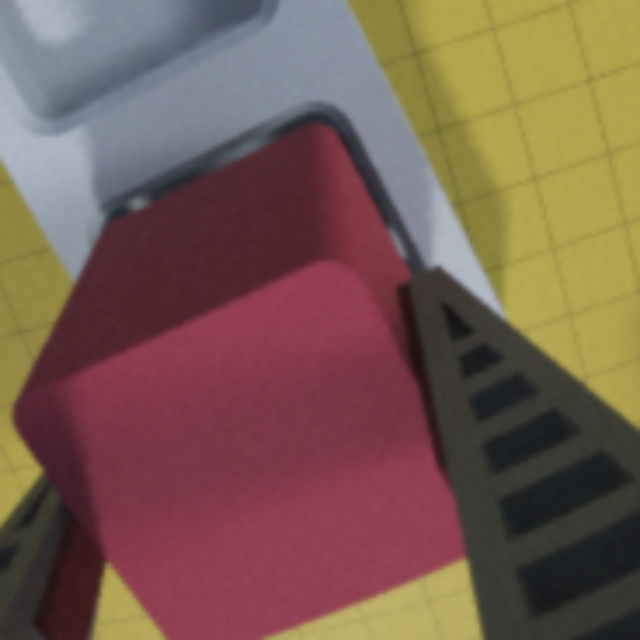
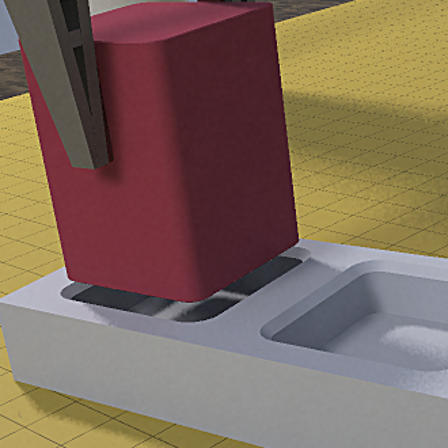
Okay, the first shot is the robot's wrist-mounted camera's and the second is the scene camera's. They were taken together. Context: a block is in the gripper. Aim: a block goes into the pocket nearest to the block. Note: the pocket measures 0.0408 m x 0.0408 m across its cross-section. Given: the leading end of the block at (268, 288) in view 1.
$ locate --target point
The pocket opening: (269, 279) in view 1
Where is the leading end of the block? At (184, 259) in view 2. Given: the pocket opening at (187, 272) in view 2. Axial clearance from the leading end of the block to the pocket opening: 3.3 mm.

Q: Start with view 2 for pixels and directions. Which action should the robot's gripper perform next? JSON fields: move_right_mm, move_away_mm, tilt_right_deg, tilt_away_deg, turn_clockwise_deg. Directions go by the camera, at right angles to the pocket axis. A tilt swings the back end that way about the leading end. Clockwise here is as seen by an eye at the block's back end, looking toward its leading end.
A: {"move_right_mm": 0.0, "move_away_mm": 0.0, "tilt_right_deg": 0, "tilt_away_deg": 0, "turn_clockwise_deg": 0}
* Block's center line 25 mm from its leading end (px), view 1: (264, 363)
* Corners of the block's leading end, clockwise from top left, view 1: (88, 233), (326, 113), (444, 336), (216, 440)
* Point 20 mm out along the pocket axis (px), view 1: (265, 335)
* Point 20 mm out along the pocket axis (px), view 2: (173, 189)
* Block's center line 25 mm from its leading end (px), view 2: (167, 153)
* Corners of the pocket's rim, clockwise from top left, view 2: (61, 293), (176, 233), (309, 252), (199, 321)
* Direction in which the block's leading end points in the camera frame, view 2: [0.11, 0.90, 0.43]
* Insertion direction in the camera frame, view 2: [0.11, 0.90, 0.43]
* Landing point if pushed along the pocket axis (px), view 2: (186, 272)
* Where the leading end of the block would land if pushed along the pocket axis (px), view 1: (269, 279)
